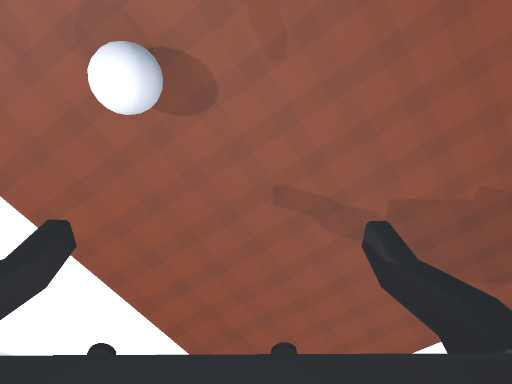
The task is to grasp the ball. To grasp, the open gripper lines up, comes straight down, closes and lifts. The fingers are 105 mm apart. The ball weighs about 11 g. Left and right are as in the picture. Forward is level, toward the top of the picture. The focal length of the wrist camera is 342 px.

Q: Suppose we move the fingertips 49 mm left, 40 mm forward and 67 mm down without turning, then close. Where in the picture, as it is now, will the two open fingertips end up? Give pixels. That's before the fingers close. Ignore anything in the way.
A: (12, 84) and (234, 87)

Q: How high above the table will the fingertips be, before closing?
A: 12 mm

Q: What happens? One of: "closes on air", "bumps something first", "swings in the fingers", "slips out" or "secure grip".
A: secure grip

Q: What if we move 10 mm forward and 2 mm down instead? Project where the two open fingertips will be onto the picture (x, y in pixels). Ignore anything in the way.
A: (69, 208) and (365, 209)

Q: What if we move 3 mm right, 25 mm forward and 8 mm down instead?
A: (75, 160) and (377, 163)

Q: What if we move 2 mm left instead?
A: (68, 234) and (358, 235)

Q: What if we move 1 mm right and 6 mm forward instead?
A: (70, 220) and (367, 222)

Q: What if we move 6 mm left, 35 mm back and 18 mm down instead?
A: (97, 273) and (327, 273)

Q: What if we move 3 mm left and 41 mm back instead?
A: (92, 316) and (342, 315)

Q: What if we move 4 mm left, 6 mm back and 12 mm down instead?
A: (82, 228) and (343, 229)
